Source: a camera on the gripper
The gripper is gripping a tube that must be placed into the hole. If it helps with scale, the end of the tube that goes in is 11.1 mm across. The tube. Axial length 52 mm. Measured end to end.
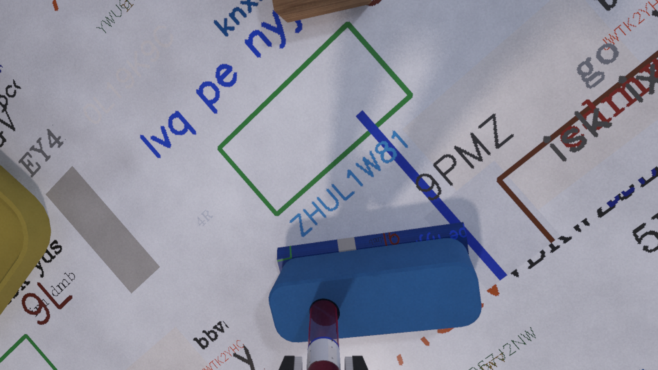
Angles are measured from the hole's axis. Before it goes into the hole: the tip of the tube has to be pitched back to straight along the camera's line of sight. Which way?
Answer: Toward the lens
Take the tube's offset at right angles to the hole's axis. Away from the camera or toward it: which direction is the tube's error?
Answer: Toward the camera.
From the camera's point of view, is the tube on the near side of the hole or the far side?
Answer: The near side.
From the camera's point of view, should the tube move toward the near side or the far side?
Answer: Toward the far side.
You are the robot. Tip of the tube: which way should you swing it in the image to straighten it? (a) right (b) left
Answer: a
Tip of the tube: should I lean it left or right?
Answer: Right.
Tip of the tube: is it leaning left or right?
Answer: Left.
